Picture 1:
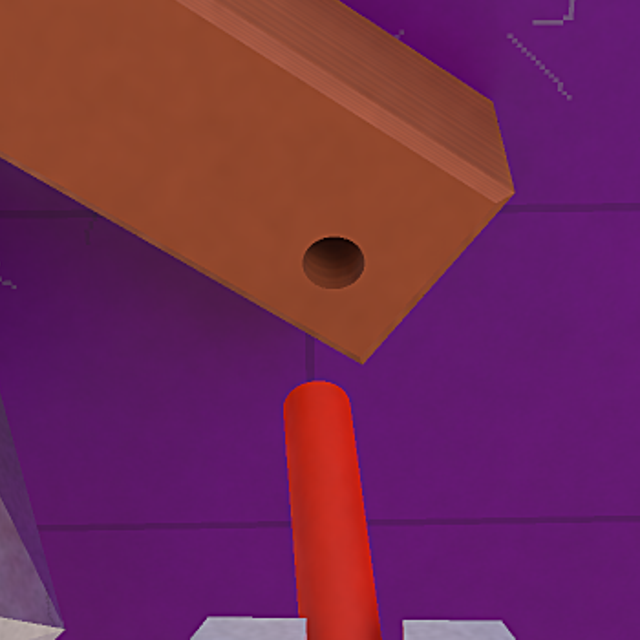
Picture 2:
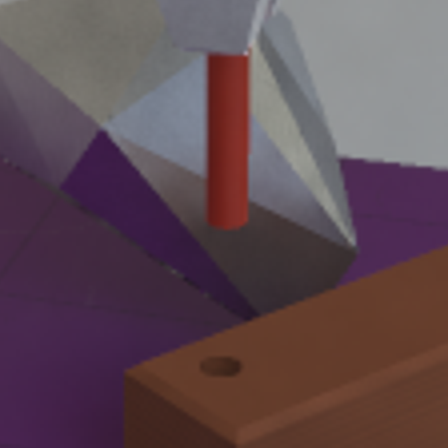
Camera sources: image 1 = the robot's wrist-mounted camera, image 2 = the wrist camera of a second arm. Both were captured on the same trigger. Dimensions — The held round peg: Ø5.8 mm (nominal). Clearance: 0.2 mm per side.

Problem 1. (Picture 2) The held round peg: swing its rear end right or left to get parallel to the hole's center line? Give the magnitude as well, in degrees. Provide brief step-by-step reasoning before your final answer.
Tip at (226, 218)
20 mm back along its center line: (228, 87)
If it were straight, that would be at (230, 84)
The difference has a component of 2.3 px left
At about 7.6 px/mm, that's 2.3 / 7.6 = 0.3 mm
Its rear end leans asin(0.3 / 20) = 1° that way, so its tip points right
=> right, 1°

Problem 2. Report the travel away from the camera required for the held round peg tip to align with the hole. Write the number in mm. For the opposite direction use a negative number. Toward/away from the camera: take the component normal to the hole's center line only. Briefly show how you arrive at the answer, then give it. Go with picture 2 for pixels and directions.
Picture 2: tip at (226, 218), hole at (220, 366)
Picture 1: tip at (316, 408), hole at (333, 263)
Let g be the gap along the axis, d the offset away from picture 2's camera, and s the offset to the right in picture 2
s ≈ 0.2 mm
In picture 2 it looks 20.5 mm out along the axis: 0.86 g + 0.5 d = 20.5
In picture 1 it looks -2.0 mm across the axis (right is positive): -0.98 d - 0.2 s = -2.0
Solving: g = 22.7 mm, d = 2.0 mm
=> -2.0

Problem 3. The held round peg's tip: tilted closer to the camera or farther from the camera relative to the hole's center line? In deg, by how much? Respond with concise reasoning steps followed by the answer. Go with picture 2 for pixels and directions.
If it were straight, the held round peg would be seen about 63° from end-on
It's seen about 60° from end-on
Its rear end leans 63 - 60 = 3° closer to the camera, so its tip points farther from the camera
=> farther, 3°

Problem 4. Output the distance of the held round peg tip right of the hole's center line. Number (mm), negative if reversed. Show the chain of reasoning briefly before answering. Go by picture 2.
Tip at (226, 218), hole at (220, 366)
Gap along the axis ≈ 22.5 mm
Pushed straight in, it lands at (222, 359)
Its miss has a component of 1.3 px right
Scale that way ≈ 7.09 px/mm
Offset = 1.3 / 7.09 = 0.2 mm
=> 0.2
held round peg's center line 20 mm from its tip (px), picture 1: (334, 573)
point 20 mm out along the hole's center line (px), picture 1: (338, 387)
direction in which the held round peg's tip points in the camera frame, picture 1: [-0.08, -0.51, 0.86]
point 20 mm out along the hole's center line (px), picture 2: (224, 241)
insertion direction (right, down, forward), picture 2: [0.03, 0.84, 0.54]
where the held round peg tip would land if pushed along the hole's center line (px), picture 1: (313, 266)

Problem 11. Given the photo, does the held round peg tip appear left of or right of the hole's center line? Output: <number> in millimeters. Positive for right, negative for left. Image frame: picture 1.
-2.0

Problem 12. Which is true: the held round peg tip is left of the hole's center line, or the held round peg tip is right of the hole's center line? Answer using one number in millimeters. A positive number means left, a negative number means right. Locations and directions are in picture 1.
2.0
